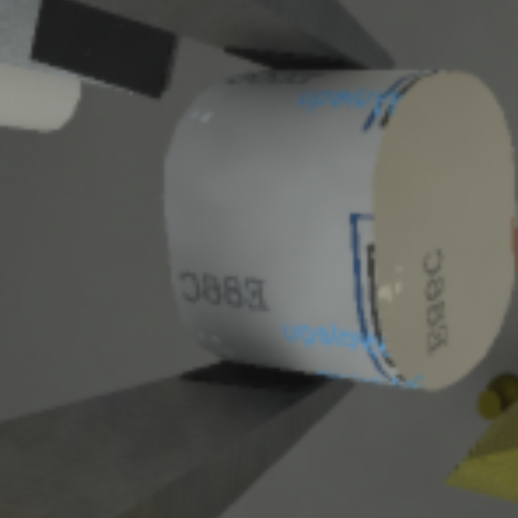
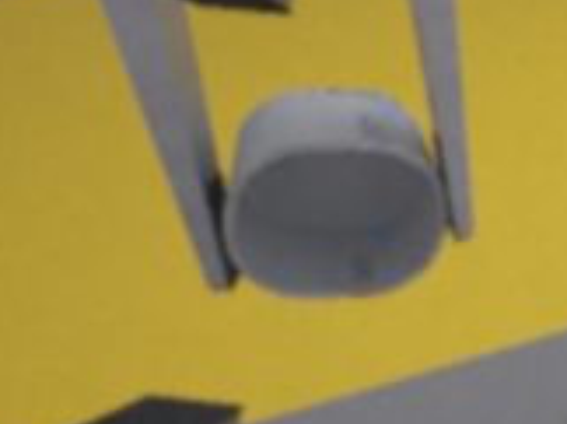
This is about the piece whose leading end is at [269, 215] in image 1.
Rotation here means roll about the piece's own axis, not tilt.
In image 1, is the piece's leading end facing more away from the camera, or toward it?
away
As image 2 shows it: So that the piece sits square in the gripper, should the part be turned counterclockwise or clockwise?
counterclockwise
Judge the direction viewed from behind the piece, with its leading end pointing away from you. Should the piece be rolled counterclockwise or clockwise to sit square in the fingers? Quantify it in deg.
clockwise, 13°
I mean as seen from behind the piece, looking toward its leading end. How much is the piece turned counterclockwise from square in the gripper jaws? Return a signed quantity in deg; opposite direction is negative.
+13
